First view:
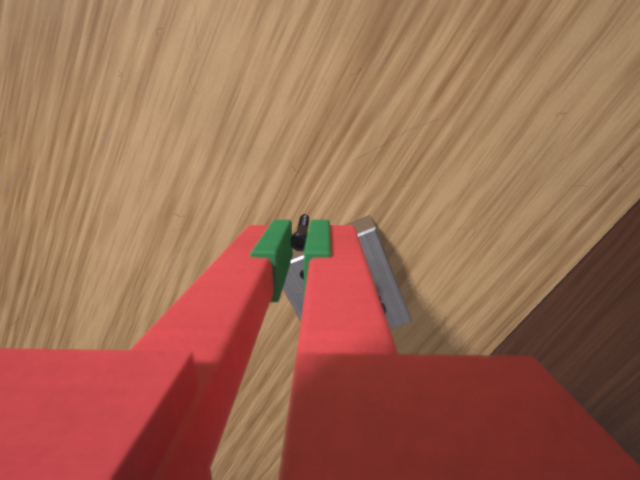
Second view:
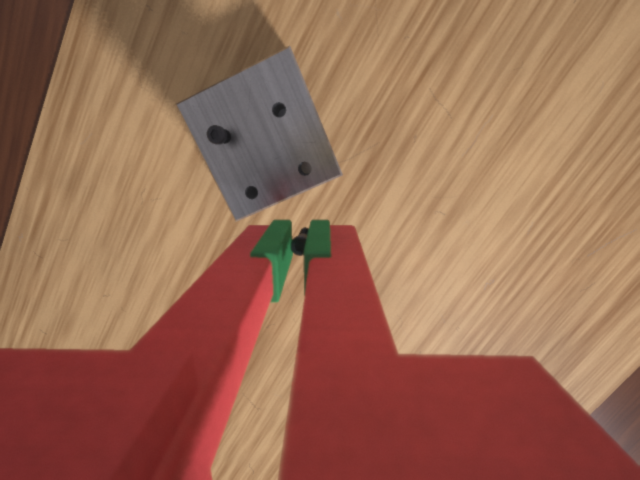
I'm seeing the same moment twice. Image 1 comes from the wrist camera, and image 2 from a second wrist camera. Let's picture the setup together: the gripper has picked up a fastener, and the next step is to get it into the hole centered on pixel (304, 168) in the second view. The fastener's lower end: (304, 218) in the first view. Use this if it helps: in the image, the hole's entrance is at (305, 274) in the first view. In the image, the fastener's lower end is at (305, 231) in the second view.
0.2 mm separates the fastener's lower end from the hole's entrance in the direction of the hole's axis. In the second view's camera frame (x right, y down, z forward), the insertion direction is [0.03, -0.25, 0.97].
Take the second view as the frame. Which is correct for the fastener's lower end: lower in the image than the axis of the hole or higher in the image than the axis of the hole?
Lower
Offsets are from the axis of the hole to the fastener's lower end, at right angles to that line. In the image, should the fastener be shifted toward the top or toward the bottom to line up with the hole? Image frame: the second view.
Toward the top
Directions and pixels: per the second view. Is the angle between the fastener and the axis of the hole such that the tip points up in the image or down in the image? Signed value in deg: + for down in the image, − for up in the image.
2.7
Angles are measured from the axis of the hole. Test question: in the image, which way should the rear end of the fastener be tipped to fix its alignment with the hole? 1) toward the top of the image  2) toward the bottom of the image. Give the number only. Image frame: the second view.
2
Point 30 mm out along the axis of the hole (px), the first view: (299, 318)
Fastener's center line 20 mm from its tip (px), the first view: (300, 239)
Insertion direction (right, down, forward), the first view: [0.03, -0.33, 0.94]
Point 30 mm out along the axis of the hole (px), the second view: (296, 173)
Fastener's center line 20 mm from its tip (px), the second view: (300, 244)
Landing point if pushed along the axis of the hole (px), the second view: (305, 231)
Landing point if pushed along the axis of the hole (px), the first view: (304, 218)
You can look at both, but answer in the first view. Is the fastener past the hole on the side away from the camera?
No
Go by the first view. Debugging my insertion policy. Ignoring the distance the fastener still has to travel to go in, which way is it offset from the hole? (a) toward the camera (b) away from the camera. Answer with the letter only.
a
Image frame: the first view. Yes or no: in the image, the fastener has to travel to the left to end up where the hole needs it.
No
